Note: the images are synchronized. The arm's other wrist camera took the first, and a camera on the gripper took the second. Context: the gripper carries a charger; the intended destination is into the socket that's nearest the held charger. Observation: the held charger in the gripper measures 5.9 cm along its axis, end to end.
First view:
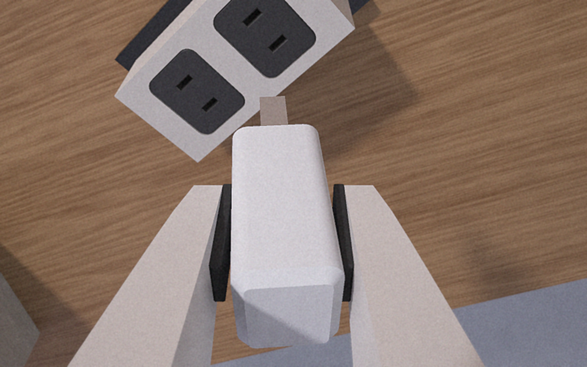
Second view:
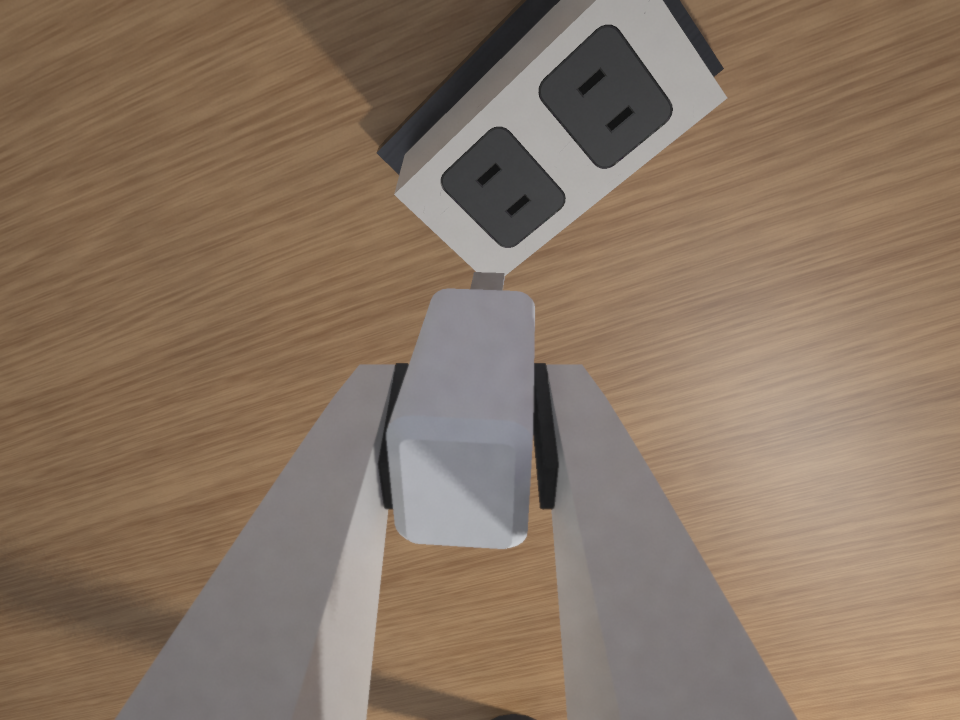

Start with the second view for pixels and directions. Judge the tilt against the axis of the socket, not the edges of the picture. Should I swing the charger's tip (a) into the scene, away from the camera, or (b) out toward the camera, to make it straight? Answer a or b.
b
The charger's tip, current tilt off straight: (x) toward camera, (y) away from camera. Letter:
y
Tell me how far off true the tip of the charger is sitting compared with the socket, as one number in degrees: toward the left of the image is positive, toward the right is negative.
-4°
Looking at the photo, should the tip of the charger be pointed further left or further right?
It should be pointed further left.
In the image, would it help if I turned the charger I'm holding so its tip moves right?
No
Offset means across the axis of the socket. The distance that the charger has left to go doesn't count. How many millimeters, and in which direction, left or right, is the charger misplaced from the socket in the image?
5 mm, left
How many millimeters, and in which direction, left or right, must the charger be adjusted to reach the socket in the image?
5 mm, right
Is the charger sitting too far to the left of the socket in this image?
Yes
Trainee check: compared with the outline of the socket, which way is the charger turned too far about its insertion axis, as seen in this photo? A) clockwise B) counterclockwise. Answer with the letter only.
A
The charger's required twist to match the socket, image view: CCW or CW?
CCW
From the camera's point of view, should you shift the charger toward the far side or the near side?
The far side
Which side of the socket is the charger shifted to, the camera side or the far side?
The camera side, 1 mm.
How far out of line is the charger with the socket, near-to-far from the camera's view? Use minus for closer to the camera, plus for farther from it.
-1 mm
